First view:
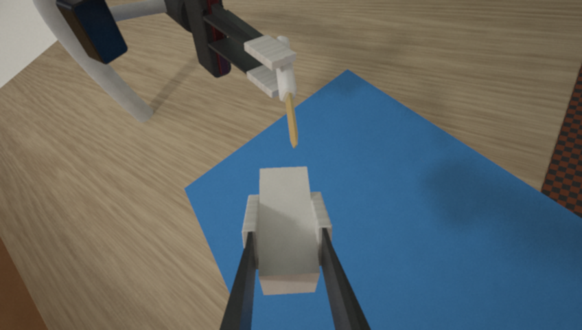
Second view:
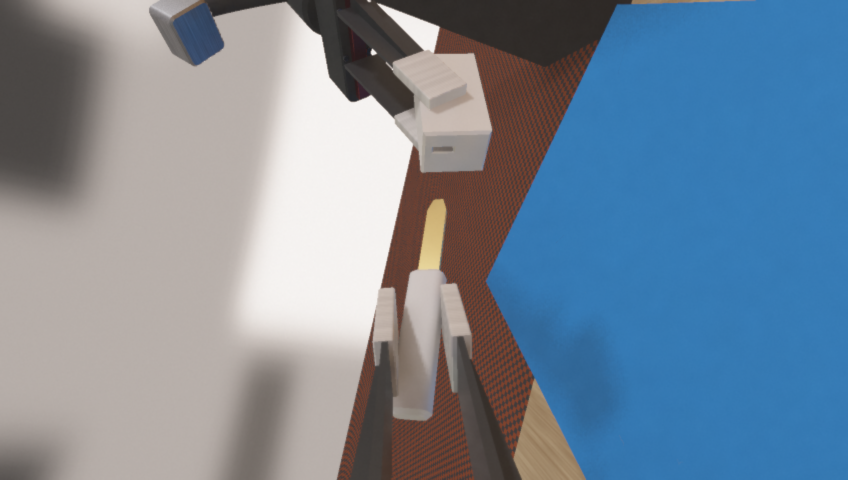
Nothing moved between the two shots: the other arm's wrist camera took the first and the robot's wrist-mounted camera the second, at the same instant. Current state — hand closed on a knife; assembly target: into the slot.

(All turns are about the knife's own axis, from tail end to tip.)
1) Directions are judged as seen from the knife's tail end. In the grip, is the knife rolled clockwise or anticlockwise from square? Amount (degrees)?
15 degrees anticlockwise
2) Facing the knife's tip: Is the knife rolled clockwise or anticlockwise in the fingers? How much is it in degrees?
15 degrees clockwise
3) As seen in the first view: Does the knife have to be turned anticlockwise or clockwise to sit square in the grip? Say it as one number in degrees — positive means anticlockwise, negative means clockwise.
15
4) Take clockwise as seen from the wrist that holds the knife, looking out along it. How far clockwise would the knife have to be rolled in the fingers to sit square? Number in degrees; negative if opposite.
15
